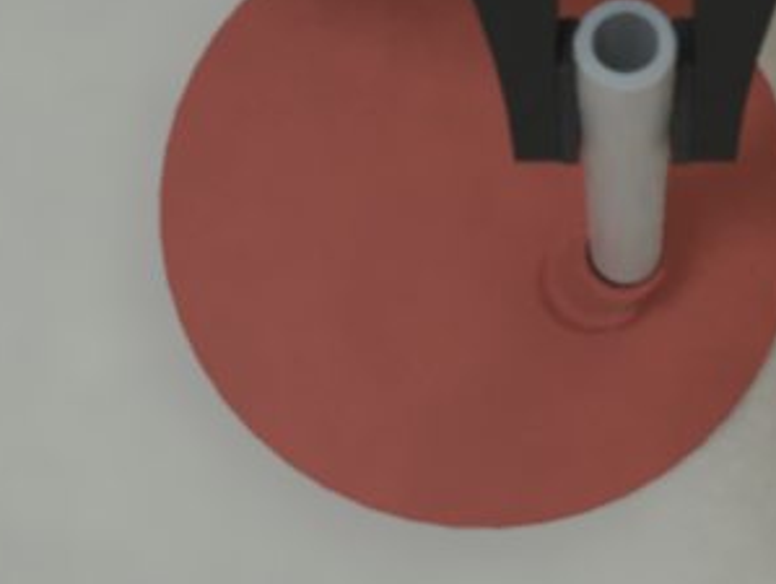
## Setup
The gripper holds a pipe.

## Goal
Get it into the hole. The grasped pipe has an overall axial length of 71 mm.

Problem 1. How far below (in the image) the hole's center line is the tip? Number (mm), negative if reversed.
+0.6

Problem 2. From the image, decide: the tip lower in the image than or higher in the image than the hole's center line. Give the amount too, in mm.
Lower, 0.6 mm

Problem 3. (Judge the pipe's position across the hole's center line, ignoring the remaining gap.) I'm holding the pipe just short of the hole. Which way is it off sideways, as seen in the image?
Left.

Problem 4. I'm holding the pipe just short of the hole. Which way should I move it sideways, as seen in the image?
Right.

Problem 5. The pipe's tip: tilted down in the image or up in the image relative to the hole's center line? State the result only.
Down

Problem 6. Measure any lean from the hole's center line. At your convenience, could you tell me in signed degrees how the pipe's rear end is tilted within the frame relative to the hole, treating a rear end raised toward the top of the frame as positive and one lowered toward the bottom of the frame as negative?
+7°
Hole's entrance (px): (622,252)
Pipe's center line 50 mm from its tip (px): (625,122)
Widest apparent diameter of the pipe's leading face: 69 px
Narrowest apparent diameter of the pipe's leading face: 66 px
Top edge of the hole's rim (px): (622,218)
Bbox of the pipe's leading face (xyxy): [590, 216, 659, 283]
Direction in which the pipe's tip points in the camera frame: [0.00, 0.39, 0.92]
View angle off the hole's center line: 15°
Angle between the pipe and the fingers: 27°
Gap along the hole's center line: 5.7 mm
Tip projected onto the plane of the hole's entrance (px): (618,255)
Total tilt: 13°
